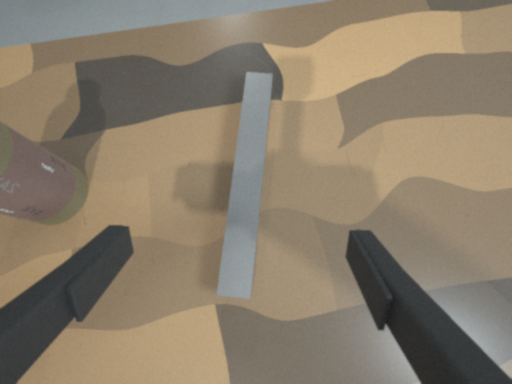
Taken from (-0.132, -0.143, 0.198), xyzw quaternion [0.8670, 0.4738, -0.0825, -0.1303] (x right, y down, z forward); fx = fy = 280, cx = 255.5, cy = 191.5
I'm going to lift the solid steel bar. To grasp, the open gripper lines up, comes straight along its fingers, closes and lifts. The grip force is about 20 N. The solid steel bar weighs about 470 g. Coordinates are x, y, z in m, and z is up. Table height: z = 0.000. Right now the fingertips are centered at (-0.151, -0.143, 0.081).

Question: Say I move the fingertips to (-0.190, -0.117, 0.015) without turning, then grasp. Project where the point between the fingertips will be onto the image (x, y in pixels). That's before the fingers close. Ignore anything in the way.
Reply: (248, 186)

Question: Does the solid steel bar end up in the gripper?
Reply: Yes

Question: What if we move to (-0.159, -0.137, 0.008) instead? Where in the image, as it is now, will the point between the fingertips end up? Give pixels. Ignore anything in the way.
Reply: (247, 241)

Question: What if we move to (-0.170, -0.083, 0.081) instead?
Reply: (327, 137)
